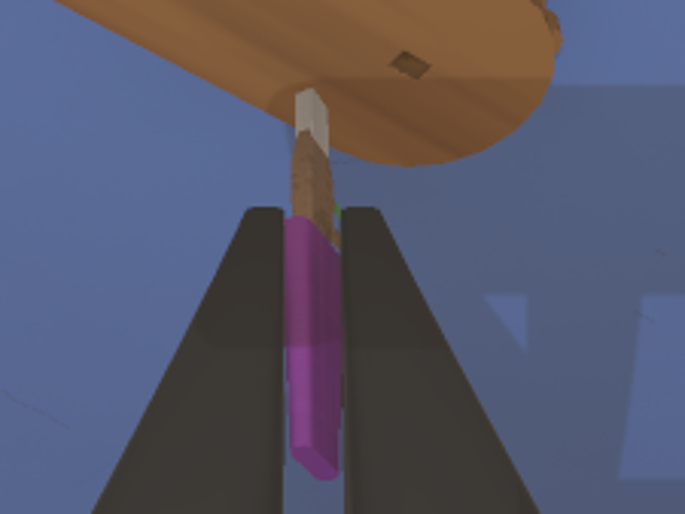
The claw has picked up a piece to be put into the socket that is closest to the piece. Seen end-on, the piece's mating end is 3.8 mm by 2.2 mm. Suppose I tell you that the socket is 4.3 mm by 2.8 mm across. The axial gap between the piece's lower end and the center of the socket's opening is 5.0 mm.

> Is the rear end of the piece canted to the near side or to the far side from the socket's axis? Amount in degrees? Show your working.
If it were straight, the piece would be seen about 43° from end-on
It's seen about 43° from end-on
Its rear end leans 43 - 43 = 0°
So: 0°
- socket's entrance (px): (410, 66)
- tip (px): (311, 100)
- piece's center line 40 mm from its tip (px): (314, 394)
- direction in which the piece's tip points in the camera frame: [0.00, -0.75, 0.66]
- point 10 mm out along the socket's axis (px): (416, 125)
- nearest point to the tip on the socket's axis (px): (413, 95)
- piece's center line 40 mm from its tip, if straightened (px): (313, 394)
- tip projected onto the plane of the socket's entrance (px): (311, 72)
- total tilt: 0°
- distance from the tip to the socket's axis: 11.7 mm
